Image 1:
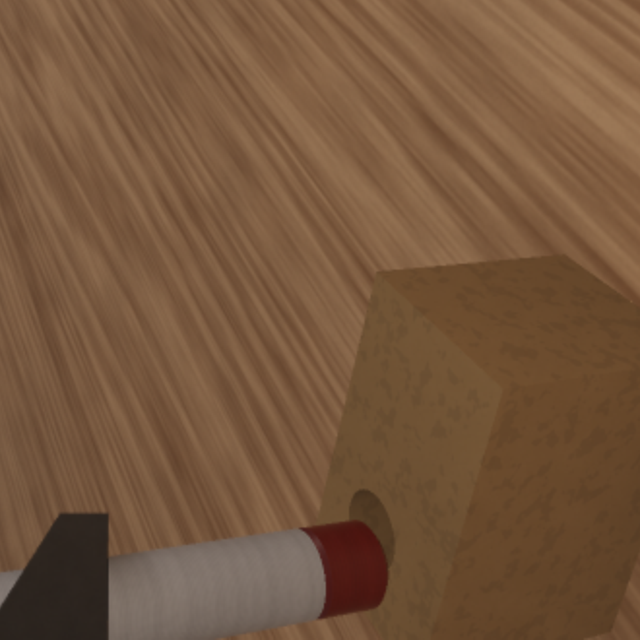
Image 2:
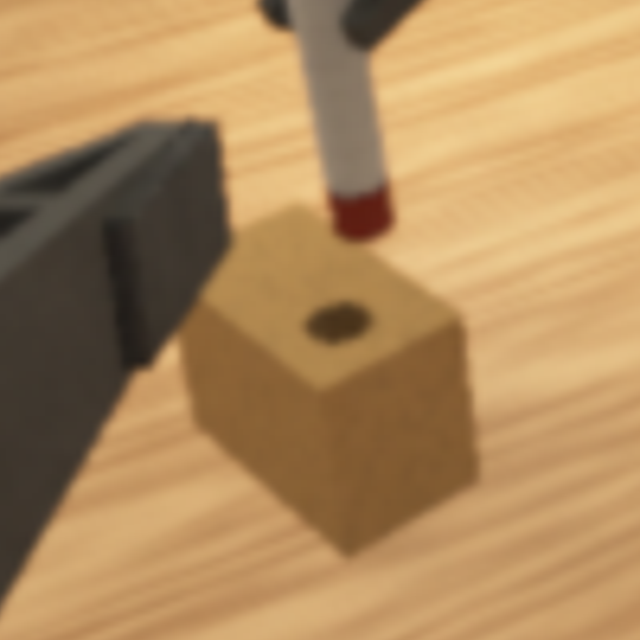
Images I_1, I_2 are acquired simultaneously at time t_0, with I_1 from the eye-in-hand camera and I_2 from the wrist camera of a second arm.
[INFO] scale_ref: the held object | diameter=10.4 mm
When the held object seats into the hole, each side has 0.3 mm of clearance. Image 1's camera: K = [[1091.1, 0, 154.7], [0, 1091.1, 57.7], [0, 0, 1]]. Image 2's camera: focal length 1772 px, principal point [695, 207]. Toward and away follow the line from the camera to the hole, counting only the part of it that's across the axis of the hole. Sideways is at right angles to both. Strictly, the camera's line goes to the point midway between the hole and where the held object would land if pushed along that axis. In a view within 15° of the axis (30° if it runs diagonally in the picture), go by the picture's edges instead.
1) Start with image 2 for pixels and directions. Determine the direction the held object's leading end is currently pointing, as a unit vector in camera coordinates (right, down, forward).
[0.05, 0.85, 0.53]

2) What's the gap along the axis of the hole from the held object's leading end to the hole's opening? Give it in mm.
9.3 mm

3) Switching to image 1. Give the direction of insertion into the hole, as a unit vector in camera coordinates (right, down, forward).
[0.91, 0.00, 0.41]

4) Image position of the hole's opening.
[370, 530]

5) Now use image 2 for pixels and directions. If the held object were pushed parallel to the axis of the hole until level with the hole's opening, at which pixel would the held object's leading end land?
[371, 276]

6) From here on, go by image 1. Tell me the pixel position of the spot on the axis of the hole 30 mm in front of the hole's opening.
[178, 570]

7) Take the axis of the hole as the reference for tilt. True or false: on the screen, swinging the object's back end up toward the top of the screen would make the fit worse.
True

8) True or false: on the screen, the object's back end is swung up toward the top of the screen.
True

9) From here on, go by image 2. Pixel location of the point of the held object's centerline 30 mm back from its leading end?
[335, 62]

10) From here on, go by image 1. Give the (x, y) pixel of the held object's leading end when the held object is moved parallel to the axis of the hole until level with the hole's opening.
[427, 549]

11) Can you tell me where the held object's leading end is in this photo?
[368, 563]

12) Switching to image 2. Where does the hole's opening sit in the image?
[339, 322]

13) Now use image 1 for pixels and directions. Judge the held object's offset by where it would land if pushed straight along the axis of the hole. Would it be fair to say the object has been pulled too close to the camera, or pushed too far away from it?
pulled

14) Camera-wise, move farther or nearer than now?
Farther

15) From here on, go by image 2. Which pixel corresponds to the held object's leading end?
[365, 229]

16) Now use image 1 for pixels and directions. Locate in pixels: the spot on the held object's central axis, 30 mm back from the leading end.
[152, 599]
